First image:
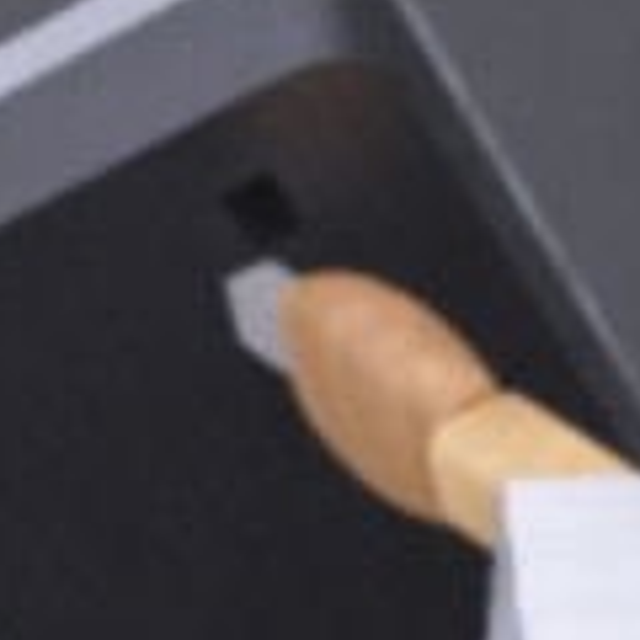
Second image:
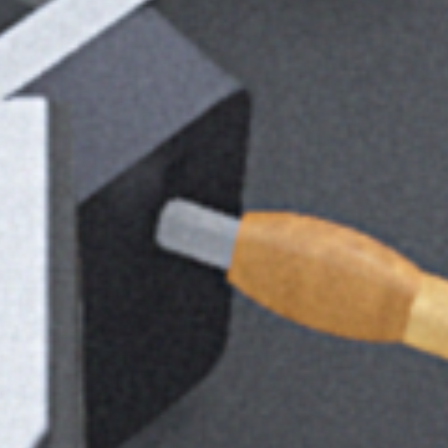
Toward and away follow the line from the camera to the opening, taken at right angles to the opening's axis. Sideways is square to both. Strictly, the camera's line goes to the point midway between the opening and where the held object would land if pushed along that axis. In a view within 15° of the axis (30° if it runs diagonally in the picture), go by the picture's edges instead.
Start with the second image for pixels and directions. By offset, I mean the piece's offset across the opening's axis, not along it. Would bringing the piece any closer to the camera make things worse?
No
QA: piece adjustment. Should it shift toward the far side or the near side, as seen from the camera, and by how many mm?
Near side, 2.1 mm
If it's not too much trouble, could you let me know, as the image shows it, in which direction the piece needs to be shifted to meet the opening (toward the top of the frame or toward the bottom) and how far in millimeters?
Toward the top of the frame, 4.7 mm
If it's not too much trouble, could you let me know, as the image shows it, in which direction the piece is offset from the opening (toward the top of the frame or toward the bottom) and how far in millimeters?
Toward the bottom of the frame, 4.7 mm
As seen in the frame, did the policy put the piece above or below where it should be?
Below
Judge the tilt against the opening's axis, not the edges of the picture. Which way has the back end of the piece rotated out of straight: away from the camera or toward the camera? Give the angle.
Away from the camera, 12°
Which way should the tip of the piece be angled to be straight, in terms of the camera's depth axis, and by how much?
Away from the camera, 12°
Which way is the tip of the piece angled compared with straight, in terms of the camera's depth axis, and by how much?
Toward the camera, 12°
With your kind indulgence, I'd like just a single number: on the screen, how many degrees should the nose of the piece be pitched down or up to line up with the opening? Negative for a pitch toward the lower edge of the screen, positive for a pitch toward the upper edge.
+23°
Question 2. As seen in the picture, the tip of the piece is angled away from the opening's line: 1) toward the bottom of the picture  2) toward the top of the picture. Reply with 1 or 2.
1
